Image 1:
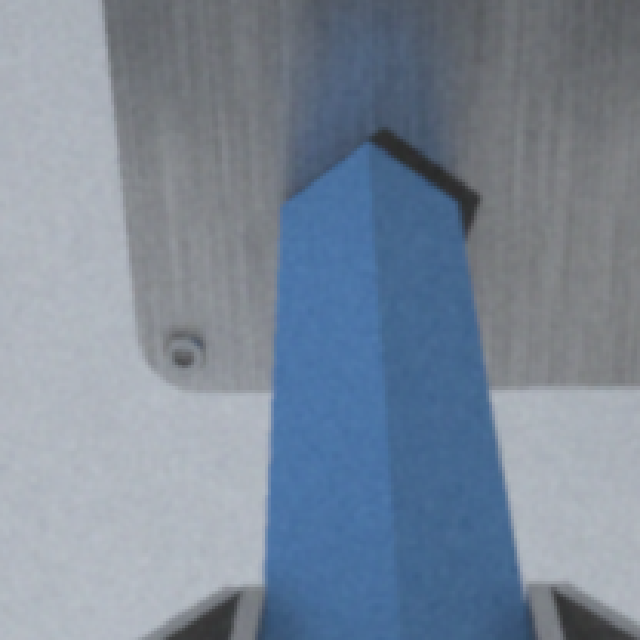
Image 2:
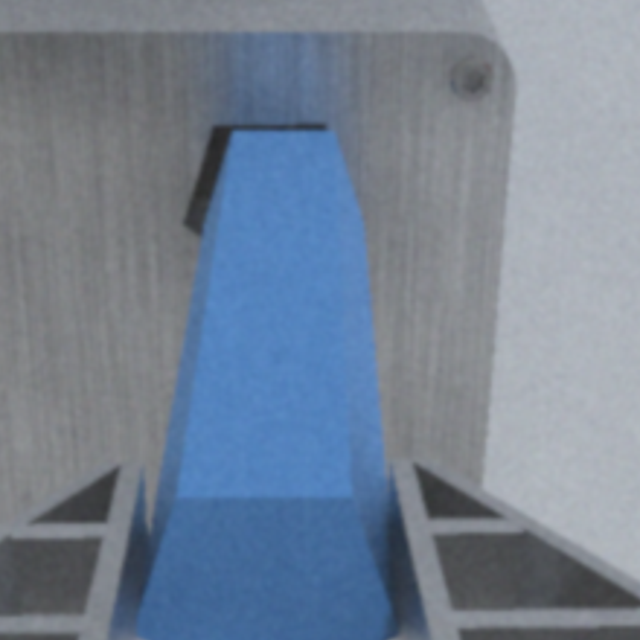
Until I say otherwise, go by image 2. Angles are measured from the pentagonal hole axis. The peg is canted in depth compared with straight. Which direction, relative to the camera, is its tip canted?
Away from the camera
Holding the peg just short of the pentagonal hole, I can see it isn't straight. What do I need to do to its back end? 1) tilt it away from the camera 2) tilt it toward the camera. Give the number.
1
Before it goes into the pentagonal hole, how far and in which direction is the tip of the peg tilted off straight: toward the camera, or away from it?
2° away from the camera
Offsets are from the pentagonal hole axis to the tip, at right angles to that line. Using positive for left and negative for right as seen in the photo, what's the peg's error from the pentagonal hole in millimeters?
-1.8 mm
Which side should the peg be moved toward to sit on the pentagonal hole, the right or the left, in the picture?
left
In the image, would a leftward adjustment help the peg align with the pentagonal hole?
Yes
